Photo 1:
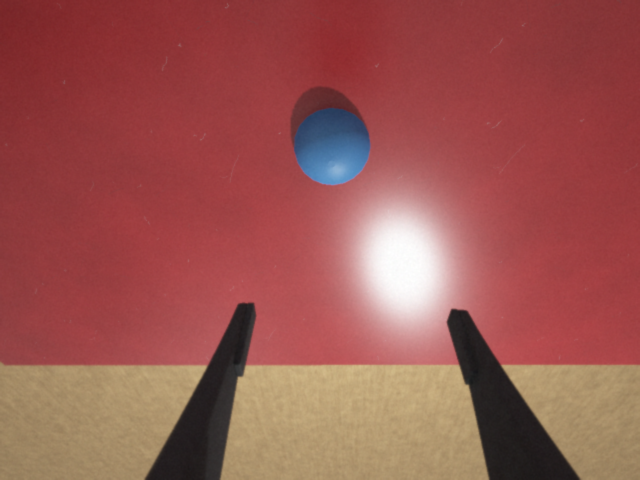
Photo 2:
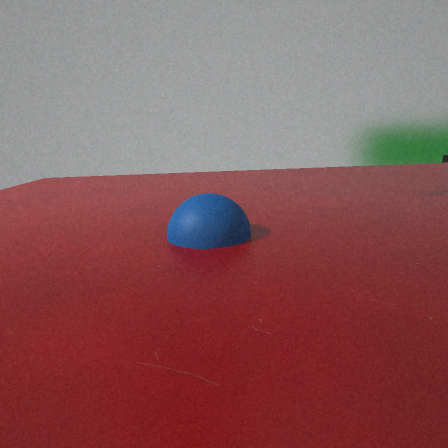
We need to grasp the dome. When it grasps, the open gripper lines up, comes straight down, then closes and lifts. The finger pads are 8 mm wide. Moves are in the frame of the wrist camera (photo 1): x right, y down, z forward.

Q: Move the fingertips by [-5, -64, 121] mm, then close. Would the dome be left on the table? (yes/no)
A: yes
